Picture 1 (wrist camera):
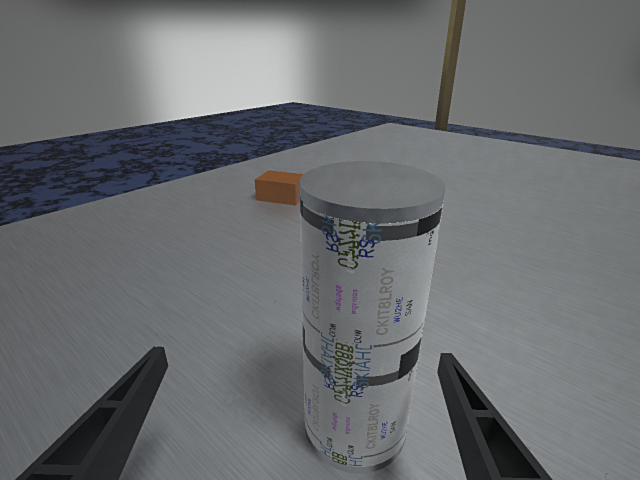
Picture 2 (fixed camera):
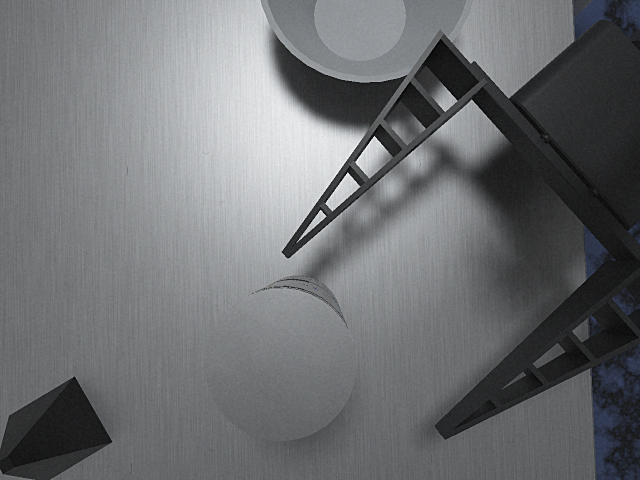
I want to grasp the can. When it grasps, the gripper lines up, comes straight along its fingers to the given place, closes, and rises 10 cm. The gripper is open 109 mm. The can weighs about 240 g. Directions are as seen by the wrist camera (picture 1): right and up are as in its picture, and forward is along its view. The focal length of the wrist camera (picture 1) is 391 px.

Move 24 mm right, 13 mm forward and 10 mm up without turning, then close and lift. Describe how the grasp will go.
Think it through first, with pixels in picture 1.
Open fingertips: (233, 325) and (486, 330)
Their height above the table: 70 mm
Way in: clear.
The fingers overlap it by 20 mm from their tips.
Width at the pads: 50 mm
Once gripped, the pads press on it about 15° from head-on.
Weight: about 240 g
Center of mass: (361, 323)
The pads can hold that.
Answer: It's held firmly, and lifts cleanly.

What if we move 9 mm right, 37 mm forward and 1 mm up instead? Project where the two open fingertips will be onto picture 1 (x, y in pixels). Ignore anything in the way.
(213, 332) and (434, 337)

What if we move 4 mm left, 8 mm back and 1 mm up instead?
(148, 360) and (434, 367)
